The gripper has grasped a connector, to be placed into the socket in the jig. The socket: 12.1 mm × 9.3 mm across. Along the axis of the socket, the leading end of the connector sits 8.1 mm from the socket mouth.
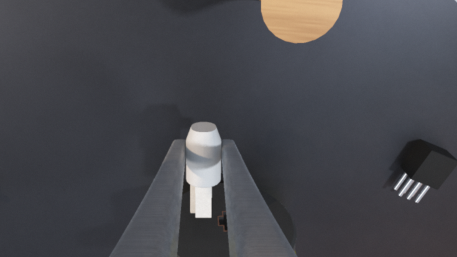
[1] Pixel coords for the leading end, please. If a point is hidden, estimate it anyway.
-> [203, 210]

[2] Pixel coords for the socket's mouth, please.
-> [231, 220]

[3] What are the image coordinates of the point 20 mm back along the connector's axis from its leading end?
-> [203, 167]

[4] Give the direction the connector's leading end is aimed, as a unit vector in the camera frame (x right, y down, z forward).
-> [0.00, 0.97, 0.25]

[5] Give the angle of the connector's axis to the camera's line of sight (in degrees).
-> 58

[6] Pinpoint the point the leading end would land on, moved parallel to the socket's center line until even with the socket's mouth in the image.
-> [203, 225]

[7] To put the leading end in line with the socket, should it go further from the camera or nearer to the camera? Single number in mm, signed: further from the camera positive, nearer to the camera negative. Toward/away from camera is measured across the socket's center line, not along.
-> 3

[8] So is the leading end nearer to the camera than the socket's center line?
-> yes

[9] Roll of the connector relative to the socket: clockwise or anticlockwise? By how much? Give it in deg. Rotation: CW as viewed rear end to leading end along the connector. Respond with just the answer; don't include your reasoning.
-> 1° clockwise

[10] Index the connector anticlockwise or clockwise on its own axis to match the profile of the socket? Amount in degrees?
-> 1° anticlockwise

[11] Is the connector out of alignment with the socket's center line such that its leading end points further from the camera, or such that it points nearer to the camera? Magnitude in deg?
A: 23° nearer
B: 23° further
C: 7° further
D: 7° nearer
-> D
